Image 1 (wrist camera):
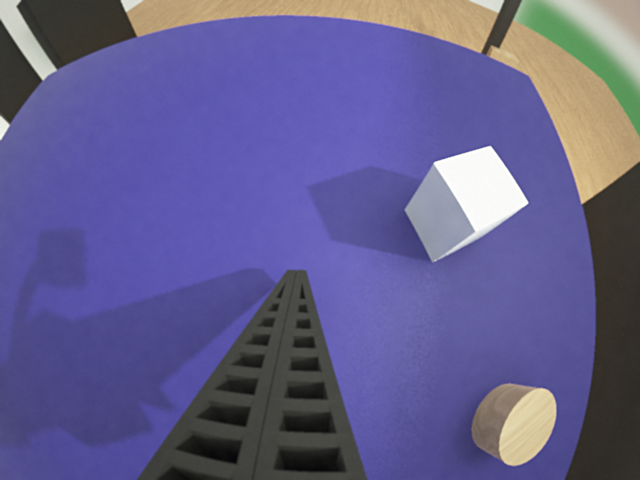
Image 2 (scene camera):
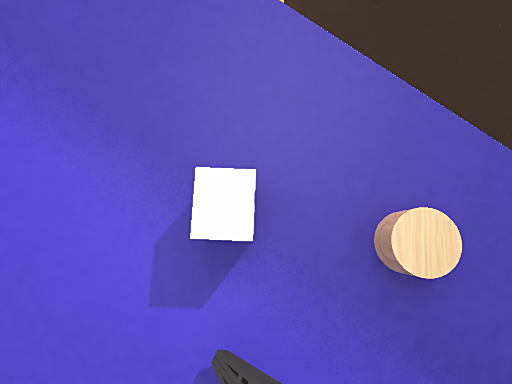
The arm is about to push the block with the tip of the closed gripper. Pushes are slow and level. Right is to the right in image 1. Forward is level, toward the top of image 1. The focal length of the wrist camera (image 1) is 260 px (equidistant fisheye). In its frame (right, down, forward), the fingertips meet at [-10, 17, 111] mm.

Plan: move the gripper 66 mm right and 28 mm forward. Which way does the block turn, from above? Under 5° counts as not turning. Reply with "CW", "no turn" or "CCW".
no turn
